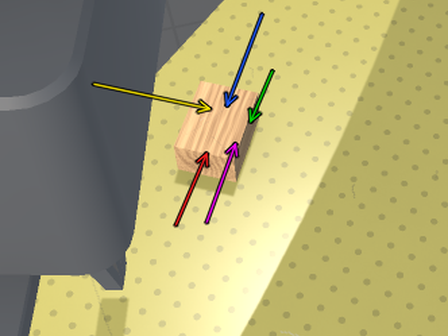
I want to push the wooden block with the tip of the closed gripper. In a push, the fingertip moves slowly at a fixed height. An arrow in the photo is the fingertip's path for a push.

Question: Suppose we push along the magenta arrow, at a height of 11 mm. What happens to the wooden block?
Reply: It slides, and turns counterclockwise by about 25° (seen from above).
